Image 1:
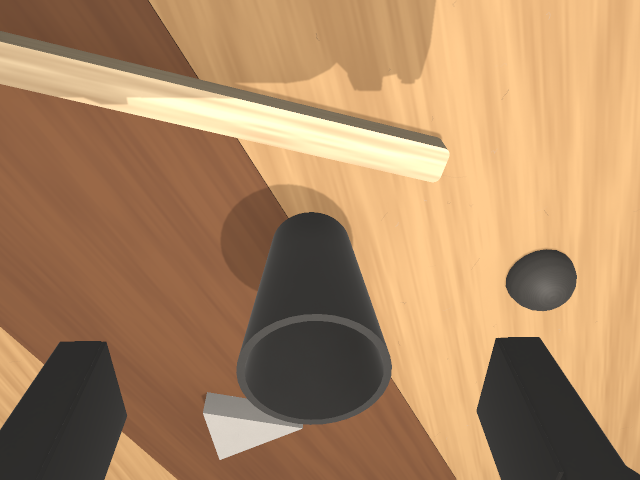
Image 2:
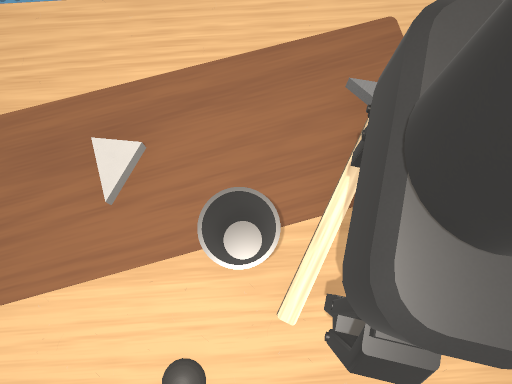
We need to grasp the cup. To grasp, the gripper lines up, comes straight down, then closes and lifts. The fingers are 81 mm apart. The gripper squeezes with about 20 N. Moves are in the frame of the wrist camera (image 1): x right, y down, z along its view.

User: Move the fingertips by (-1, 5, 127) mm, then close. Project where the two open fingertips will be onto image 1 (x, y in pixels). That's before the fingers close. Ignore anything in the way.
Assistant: (223, 315) and (394, 313)

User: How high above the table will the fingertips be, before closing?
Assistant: 69 mm

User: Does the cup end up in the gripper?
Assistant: Yes.

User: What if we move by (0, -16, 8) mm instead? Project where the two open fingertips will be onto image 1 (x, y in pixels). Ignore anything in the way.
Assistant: (131, 303) and (474, 301)

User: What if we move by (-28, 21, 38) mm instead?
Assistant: (75, 414) and (350, 410)
